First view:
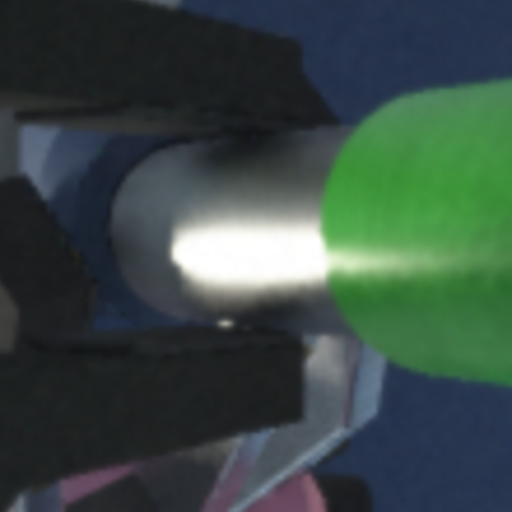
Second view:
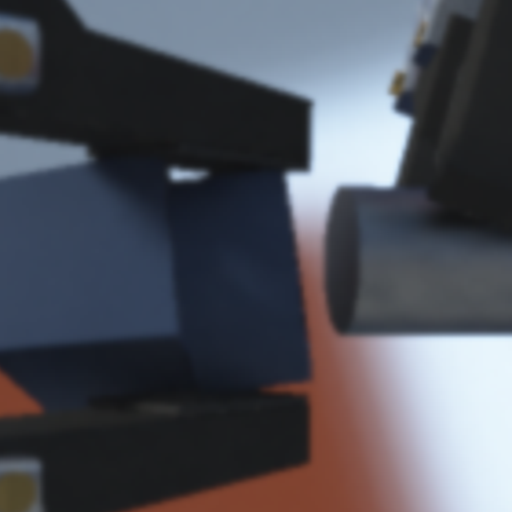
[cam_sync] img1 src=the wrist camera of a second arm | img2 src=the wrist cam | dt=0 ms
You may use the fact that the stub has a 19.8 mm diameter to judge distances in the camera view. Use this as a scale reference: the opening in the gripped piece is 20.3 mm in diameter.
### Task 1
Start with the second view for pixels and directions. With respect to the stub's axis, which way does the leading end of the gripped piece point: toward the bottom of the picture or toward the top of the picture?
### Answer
up

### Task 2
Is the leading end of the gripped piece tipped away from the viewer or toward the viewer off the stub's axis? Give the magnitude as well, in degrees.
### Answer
13 deg toward

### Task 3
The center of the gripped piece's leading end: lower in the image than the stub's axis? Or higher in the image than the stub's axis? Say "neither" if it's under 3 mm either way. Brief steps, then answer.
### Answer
Leading end at (299, 276), stub at (340, 260)
Gap along the axis ≈ 5.2 mm
Pushed straight on, it lands at (339, 277)
Its miss has a component of 17.1 px toward the bottom of the picture
Scale that way ≈ 7.65 px/mm
Offset = 17.1 / 7.65 = 2.2 mm
Answer: neither

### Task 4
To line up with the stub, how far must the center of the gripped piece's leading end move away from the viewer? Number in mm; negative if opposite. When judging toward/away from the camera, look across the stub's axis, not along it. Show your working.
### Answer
The second view: leading end at (299, 276), stub at (340, 260)
The first view: leading end at (193, 221), stub at (196, 232)
Let g be the gap along the axis, d the offset away from the second view's camera, and s the offset downward in the second view
s ≈ 2.2 mm
In the second view it looks 5.2 mm out along the axis: 0.97 g + 0.25 d = 5.2
In the first view it looks -1.3 mm across the axis (down is positive): -0.92 d - 0.38 s = -1.3
Solving: g = 5.2 mm, d = 0.5 mm
Answer: -0.5
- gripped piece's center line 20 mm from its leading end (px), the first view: (136, 180)
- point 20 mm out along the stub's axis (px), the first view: (129, 231)
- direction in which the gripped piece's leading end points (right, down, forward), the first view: [0.58, 0.33, -0.75]
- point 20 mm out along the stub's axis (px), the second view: (181, 254)
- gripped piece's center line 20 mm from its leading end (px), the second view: (139, 294)
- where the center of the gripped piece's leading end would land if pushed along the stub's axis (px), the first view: (212, 220)

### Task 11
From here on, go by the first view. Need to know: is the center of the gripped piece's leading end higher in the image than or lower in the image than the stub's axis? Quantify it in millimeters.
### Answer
1.3 mm higher

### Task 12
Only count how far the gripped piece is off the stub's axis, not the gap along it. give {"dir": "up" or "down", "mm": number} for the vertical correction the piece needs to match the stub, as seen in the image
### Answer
{"dir": "down", "mm": 1.3}
